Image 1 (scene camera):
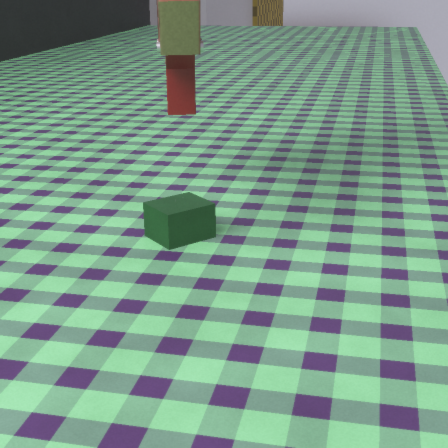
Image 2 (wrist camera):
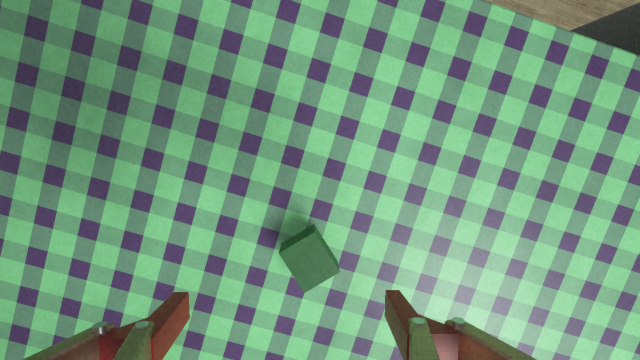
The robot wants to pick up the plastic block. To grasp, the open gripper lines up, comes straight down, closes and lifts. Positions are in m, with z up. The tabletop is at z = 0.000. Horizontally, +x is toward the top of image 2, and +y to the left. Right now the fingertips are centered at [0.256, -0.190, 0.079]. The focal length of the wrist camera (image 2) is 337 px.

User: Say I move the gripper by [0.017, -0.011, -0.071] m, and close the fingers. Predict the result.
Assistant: It slips out as the fingers close.

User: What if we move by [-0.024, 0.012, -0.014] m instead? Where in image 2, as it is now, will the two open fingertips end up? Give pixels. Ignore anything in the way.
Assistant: [177, 337] and [355, 334]

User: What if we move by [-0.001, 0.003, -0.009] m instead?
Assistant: [190, 297] and [375, 296]

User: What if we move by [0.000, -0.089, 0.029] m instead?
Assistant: [395, 339] and [625, 336]
